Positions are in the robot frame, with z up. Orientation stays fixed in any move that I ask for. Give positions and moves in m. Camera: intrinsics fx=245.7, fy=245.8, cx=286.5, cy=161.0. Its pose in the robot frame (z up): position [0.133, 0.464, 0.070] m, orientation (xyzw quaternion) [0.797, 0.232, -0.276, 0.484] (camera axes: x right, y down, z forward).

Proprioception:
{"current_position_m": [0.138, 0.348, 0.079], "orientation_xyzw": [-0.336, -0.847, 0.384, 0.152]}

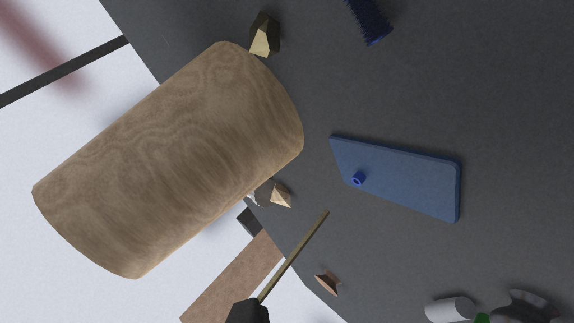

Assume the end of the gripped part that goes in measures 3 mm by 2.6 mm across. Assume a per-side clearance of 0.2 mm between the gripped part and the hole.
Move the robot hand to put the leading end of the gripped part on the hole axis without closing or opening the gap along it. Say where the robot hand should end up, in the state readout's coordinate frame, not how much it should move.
[0.139, 0.351, 0.079]
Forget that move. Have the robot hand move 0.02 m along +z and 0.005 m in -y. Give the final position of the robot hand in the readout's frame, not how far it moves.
[0.138, 0.343, 0.099]
